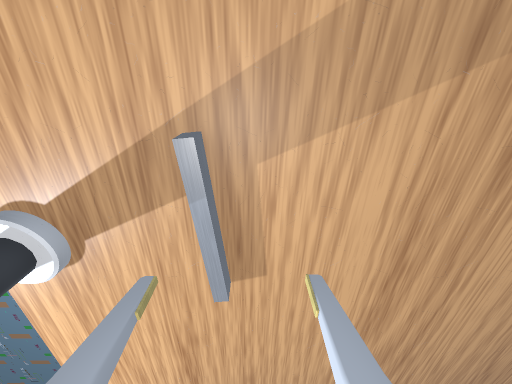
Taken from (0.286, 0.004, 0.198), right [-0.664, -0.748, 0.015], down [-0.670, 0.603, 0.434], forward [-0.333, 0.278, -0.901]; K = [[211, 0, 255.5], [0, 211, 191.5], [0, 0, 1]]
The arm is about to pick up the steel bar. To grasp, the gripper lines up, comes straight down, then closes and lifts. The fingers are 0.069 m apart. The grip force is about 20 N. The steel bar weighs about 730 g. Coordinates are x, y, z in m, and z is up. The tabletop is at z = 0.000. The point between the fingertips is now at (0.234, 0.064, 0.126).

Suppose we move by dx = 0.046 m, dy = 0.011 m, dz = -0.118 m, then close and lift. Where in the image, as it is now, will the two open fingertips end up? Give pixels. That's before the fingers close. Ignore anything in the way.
(161, 153) and (237, 153)

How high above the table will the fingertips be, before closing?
0.009 m

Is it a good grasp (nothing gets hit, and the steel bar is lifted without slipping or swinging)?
No.
